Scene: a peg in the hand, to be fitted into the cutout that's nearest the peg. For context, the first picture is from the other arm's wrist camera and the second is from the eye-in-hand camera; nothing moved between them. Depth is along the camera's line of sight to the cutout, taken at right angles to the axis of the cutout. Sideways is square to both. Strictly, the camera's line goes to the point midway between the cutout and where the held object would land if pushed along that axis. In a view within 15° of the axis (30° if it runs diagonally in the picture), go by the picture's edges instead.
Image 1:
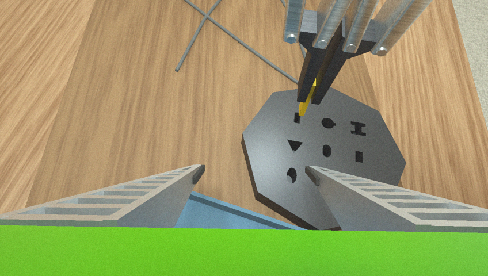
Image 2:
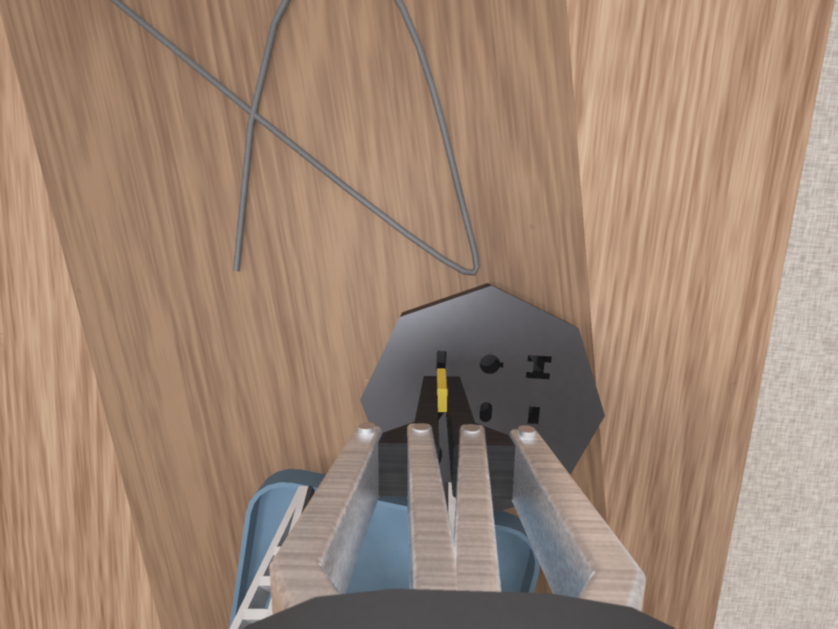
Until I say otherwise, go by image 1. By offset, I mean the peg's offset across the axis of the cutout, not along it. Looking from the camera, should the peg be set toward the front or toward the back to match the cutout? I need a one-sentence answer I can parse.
It should be set toward the back.
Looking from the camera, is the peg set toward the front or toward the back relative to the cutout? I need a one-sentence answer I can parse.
It is set toward the front.
